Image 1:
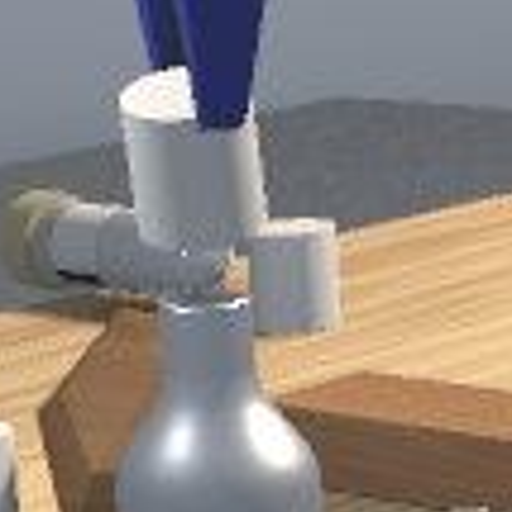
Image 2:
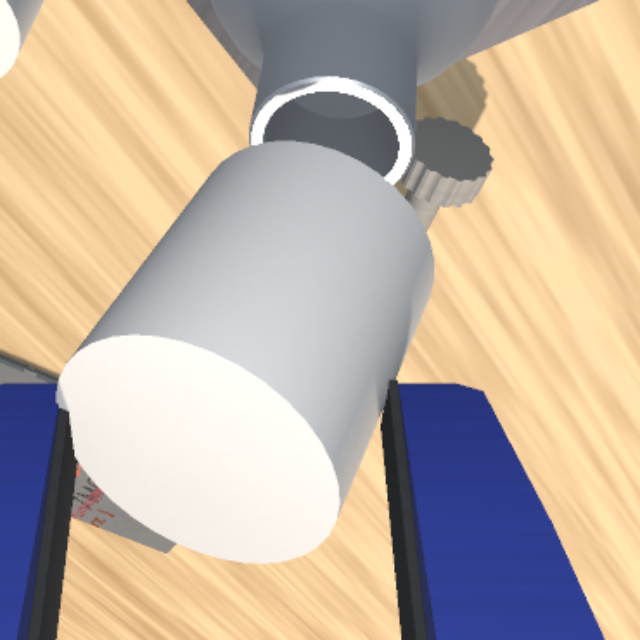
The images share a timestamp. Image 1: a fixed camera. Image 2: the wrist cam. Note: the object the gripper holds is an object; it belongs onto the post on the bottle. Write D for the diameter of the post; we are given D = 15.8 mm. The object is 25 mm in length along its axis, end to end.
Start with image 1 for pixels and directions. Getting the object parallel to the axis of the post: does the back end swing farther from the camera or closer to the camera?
farther
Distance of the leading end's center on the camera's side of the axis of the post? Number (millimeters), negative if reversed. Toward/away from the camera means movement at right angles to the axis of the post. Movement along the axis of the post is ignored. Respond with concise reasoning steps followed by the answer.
Image 1: leading end at (202, 224), post at (204, 298)
Image 2: leading end at (312, 246), post at (330, 145)
Let g be the gap along the axis, d the offset away from image 1's camera, and s the offset to the right in image 1
s ≈ 0.7 mm
In image 1 it looks 12.5 mm out along the axis: 0.98 g + 0.19 d = 12.5
In image 2 it looks -0.5 mm across the axis (right is positive): 0.99 d - 0.15 s = -0.5
Solving: g = 12.8 mm, d = -0.4 mm
So: 0.4
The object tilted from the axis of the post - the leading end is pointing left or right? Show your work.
Leading end at (202, 224)
20 mm back along its center line: (188, 118)
If it were straight, that would be at (194, 108)
The difference has a component of 7.2 px left
At about 6.04 px/mm, that's 7.2 / 6.04 = 1.2 mm
Its back end leans asin(1.2 / 20) = 3° that way, so its leading end points right
So: right
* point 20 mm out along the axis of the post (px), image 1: (196, 183)
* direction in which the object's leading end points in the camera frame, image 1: [0.18, 0.89, 0.41]
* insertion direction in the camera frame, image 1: [0.09, 0.98, 0.15]
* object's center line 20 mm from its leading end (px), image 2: (219, 407)
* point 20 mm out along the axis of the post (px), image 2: (311, 305)
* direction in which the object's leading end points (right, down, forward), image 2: [0.39, -0.53, 0.75]
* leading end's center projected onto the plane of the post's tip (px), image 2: (324, 149)
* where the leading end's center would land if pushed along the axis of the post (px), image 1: (208, 298)
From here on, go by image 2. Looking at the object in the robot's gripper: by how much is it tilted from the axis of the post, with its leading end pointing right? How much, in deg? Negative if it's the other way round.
15
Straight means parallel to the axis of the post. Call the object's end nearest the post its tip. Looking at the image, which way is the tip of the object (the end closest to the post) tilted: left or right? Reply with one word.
right
